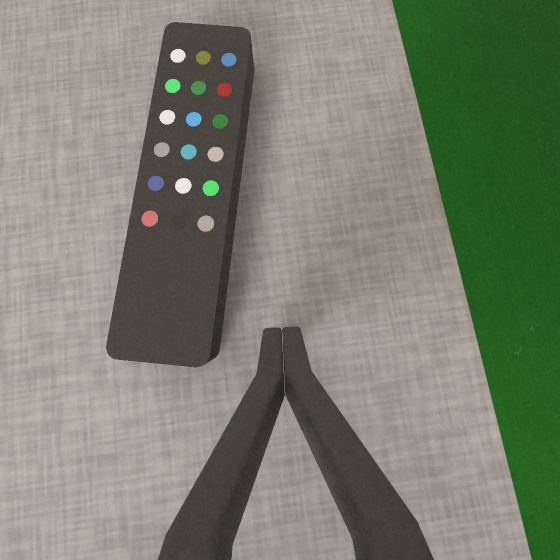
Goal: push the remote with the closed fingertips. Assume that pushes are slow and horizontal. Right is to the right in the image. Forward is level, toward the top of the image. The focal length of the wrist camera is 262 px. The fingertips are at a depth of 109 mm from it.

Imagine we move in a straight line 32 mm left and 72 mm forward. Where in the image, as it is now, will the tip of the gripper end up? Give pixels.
(211, 180)

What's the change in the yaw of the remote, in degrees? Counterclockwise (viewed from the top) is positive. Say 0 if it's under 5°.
0

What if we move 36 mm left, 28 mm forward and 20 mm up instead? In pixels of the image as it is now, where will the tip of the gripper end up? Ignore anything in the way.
(183, 267)

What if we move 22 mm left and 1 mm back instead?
(230, 344)

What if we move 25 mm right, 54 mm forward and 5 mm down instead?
(335, 223)

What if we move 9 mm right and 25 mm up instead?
(309, 349)
